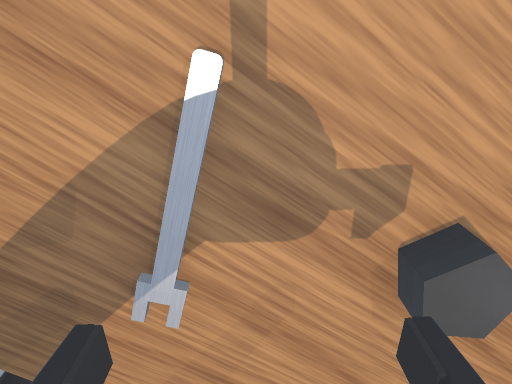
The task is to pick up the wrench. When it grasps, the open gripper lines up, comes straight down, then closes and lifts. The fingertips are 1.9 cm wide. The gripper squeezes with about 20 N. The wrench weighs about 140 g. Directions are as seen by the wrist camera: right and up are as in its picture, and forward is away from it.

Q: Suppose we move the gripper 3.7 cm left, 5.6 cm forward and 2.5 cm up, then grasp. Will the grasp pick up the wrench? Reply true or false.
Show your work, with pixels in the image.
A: Open fingertips: (90, 246) and (284, 242)
Their height above the table: 0.4 cm
Way in: clear.
The fingers overlap it by 0.3 cm from their tips.
Width at the pads: 1.6 cm
Once gripped, the pads press on it head-on.
Weight: about 140 g
Center of mass: (176, 222), 1.5 cm horizontally from the middle of where it's gripped
The pads can hold that.
Answer: true
